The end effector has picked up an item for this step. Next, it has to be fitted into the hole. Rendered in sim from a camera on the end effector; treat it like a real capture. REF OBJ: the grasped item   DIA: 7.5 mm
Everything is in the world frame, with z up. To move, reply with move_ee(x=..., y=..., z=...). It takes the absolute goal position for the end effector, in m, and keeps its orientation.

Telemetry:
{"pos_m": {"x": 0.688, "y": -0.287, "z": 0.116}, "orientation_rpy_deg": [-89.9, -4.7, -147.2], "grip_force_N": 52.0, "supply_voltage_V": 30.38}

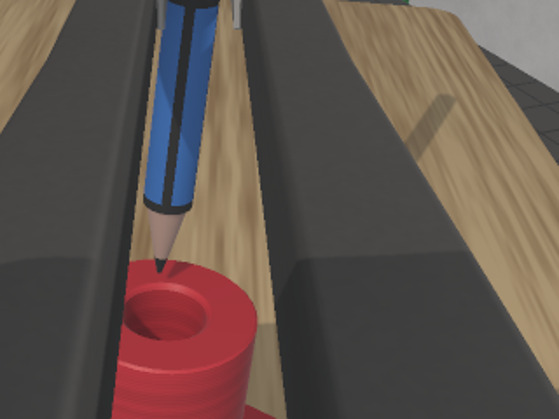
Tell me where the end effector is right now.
{"x": 0.688, "y": -0.287, "z": 0.116}
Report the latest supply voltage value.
30.38 V
